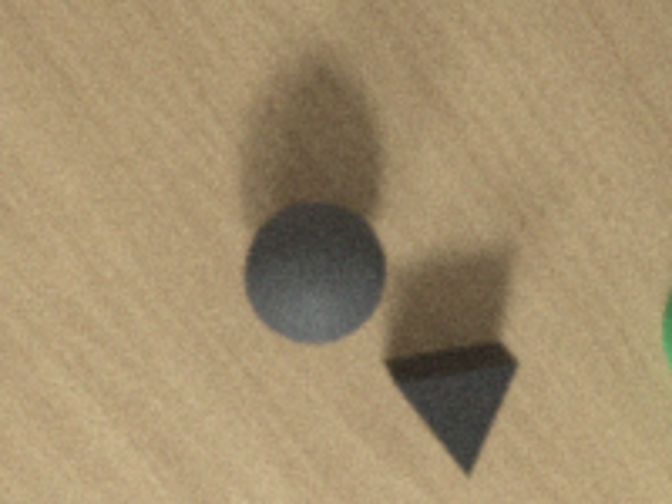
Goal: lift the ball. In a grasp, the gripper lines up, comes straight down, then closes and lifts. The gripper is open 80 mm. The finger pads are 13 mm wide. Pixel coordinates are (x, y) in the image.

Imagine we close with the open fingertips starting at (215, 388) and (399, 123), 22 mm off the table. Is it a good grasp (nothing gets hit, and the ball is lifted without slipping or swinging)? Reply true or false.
true
